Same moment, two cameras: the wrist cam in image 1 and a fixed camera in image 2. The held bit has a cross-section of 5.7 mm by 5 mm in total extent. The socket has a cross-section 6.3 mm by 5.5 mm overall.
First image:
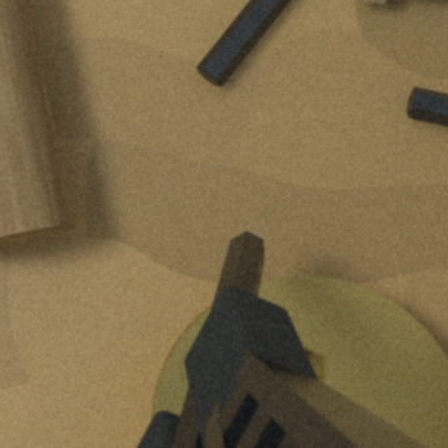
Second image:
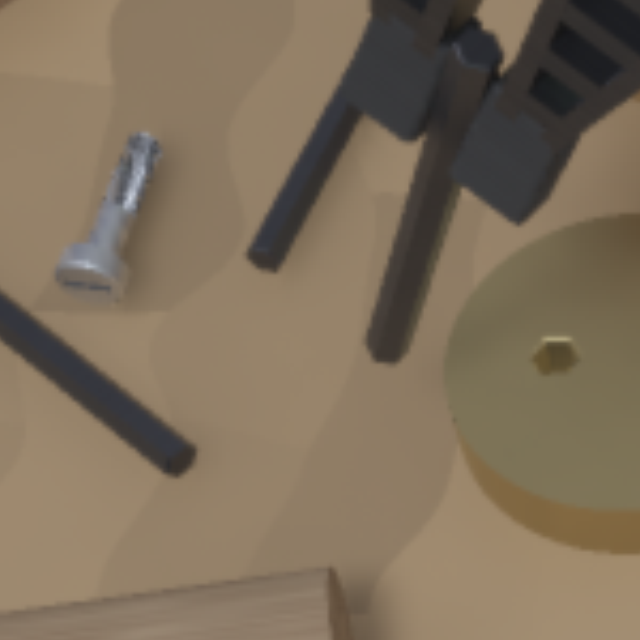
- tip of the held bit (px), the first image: (247, 248)
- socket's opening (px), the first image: (307, 369)
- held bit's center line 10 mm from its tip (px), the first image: (243, 268)
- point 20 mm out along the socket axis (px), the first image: (329, 377)
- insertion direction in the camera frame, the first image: [0.06, 0.18, 0.98]
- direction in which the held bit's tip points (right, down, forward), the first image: [0.23, -0.15, 0.96]
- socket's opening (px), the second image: (555, 355)
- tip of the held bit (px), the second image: (386, 347)
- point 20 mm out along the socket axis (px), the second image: (534, 260)
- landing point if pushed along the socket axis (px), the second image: (406, 413)
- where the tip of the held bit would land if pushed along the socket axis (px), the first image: (238, 252)
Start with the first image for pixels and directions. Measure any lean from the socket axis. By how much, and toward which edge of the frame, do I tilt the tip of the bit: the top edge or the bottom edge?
19° toward the bottom edge
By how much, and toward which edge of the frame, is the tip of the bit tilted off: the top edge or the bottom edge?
19° toward the top edge
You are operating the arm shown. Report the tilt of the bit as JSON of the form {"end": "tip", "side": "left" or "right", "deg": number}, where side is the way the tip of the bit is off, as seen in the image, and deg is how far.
{"end": "tip", "side": "right", "deg": 10}
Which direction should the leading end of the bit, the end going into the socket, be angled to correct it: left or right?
left
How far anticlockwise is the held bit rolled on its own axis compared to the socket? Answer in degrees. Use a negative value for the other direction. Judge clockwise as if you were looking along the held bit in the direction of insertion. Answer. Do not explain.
-1
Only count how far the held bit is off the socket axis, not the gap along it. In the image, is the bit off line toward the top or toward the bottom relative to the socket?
Toward the top
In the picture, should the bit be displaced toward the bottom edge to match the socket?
Yes
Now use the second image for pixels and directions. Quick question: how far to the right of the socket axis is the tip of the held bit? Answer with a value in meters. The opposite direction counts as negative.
-0.0208
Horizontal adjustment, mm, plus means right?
20.8 mm
